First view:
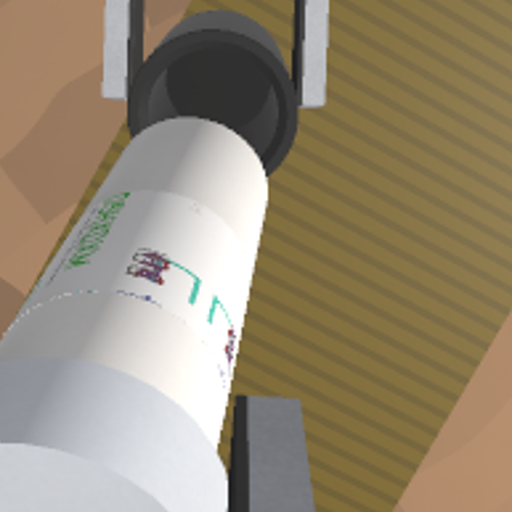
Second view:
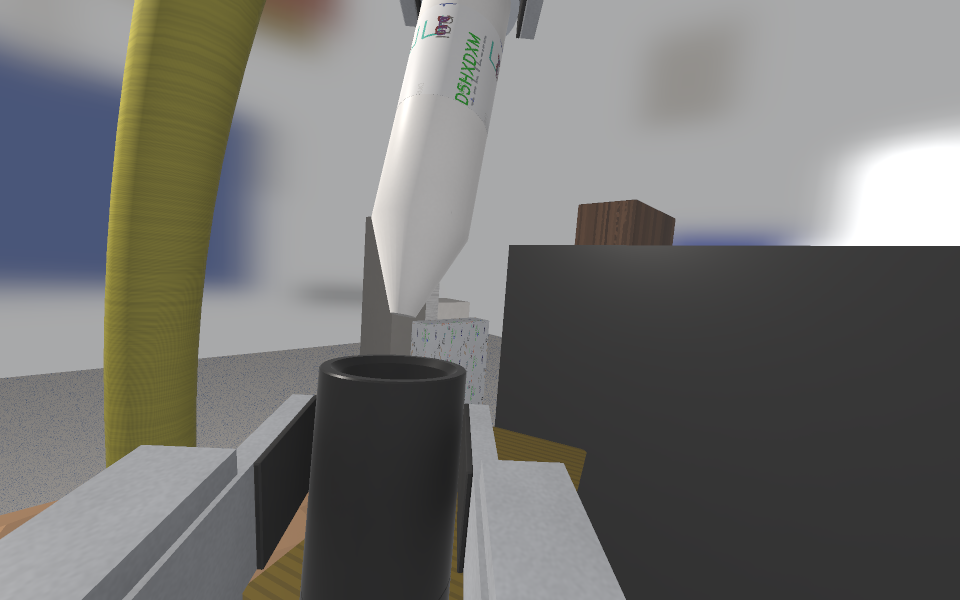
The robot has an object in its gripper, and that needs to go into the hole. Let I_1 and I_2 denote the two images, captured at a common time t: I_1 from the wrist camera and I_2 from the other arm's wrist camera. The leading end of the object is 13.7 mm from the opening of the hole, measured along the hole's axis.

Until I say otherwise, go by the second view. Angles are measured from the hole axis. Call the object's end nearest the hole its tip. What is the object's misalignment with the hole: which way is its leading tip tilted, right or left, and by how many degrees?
Left, 7 degrees

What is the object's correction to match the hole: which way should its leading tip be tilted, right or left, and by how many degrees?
Right, 7 degrees

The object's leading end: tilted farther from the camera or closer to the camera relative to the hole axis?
Closer

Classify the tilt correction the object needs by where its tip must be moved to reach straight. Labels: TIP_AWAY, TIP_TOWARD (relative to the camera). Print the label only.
TIP_AWAY

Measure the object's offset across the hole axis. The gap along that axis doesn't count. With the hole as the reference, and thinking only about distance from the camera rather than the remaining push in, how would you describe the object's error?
Further from the camera than the target

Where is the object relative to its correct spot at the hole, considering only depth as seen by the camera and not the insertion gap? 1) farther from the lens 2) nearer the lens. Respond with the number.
1

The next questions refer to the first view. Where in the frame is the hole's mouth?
x=213, y=114

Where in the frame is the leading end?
x=210, y=142

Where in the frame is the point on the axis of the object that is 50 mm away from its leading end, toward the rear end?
x=166, y=249

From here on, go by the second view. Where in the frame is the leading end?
x=403, y=315

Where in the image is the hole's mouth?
x=396, y=365

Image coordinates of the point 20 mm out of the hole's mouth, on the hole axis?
x=402, y=292

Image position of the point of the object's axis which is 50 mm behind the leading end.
x=436, y=155

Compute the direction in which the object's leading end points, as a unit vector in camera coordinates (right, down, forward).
[-0.17, 0.97, -0.16]

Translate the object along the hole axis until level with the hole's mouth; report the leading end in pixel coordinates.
x=399, y=363

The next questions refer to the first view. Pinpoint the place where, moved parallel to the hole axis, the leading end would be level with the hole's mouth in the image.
x=212, y=130

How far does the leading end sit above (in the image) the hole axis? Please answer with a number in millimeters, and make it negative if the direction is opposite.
-3.5
